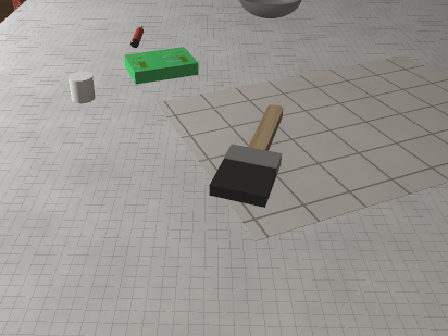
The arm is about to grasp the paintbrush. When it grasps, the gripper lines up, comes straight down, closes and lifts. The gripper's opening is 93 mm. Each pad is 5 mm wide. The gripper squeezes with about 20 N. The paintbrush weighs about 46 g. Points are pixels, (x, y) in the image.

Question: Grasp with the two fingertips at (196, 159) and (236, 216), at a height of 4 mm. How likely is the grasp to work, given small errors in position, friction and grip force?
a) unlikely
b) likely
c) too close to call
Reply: a
